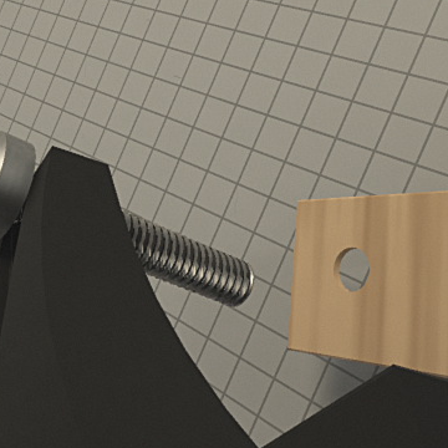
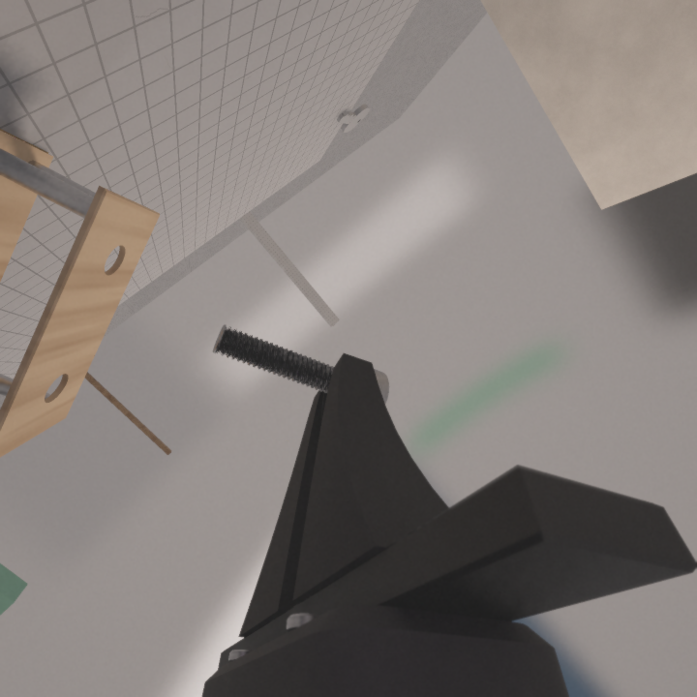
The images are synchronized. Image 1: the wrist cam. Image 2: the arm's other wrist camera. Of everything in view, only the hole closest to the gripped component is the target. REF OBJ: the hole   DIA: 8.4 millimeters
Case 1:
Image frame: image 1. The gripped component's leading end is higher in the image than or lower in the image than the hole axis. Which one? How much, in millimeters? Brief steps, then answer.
Tip at x=239, y=284, hole at x=351, y=269
Gap along the axis ≈ 31.2 mm
Pushed straight in, it lands at x=371, y=306
Its miss has a component of 33.1 px down in the image
Scale that way ≈ 5.44 px/mm
Offset = 33.1 / 5.44 = 6.1 mm
Answer: lower, 6.1 mm
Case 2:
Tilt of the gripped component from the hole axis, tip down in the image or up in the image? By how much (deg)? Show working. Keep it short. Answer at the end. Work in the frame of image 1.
Tip at x=239, y=284
30 mm back along its center line: x=82, y=221
If it were straight, that would be at x=80, y=258
The difference has a component of 36.5 px up in the image
At about 6.85 px/mm, that's 36.5 / 6.85 = 5.3 mm
Its tail end leans asin(5.3 / 30) = 10° that way, so its tip points down in the image
Answer: down, 10 deg
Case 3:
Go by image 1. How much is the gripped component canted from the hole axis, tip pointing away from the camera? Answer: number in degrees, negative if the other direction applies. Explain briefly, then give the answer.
If it were straight, the gripped component would be seen about 49° from end-on
It's seen about 53° from end-on
Its tail end leans 53 - 49 = 4° away from the camera, so its tip points toward the camera
Answer: -4
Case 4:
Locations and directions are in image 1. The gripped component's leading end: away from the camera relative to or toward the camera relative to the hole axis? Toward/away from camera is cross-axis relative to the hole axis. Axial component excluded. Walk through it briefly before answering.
Image 1: tip at x=239, y=284, hole at x=351, y=269
Image 2: tip at x=218, y=338, hole at x=115, y=260
Let g be the gap along the axis, d the offset away from image 1's camera, and s the offset downward in image 1
s ≈ 6.1 mm
In image 1 it looks 16.3 mm out along the axis: 0.66 g + 0.75 d - 0.02 s = 16.3
In image 2 it looks 26.9 mm out along the axis: 0.93 g - 0.03 d - 0.37 s = 26.9
Solving: g = 31.2 mm, d = -5.5 mm
Answer: toward
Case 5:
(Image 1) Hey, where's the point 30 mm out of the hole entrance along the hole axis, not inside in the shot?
x=228, y=245
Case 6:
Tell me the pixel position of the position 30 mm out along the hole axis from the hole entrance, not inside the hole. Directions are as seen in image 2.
x=227, y=316
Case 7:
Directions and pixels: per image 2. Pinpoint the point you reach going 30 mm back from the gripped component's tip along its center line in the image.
x=323, y=377
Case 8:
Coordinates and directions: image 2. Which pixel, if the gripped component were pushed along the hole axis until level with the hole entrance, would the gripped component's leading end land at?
x=93, y=277
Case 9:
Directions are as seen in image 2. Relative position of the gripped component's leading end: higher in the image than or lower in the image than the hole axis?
lower
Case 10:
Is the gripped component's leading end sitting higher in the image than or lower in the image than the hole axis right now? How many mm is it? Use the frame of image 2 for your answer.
lower, 6.1 mm
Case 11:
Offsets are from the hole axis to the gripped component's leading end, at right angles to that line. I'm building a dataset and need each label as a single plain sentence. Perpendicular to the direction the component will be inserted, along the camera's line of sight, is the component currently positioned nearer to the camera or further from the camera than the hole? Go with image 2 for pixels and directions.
It is positioned nearer to the camera.
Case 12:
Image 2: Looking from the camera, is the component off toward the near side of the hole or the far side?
Near side
